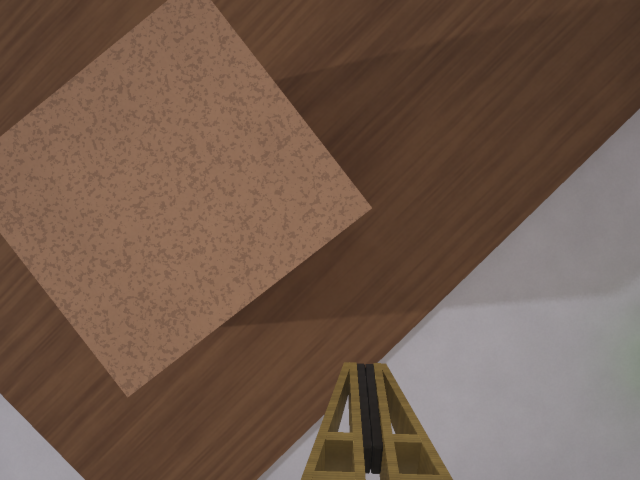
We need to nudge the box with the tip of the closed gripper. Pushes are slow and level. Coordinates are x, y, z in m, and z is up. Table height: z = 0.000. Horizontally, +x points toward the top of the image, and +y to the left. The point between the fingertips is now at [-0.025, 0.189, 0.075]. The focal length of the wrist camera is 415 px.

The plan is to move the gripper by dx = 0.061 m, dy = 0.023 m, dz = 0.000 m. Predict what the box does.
It slides, and turns counterclockwise by about 25° (seen from above).

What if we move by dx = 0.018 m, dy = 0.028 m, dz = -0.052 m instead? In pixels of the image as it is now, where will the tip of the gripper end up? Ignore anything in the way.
[286, 287]

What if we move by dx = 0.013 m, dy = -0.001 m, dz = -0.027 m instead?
[361, 311]

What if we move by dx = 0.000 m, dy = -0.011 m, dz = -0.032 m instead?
[388, 345]
